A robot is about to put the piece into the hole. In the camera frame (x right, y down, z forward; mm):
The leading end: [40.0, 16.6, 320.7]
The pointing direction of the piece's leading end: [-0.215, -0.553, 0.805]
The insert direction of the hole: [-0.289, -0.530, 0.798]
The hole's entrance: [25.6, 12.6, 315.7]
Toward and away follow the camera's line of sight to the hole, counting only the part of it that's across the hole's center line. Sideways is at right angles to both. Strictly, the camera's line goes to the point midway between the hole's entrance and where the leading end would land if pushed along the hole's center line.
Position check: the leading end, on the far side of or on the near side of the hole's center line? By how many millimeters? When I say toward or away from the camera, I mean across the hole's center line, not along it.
Far side, 12.3 mm

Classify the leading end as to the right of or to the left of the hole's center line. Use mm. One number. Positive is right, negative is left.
9.5

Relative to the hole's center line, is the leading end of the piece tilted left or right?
Right
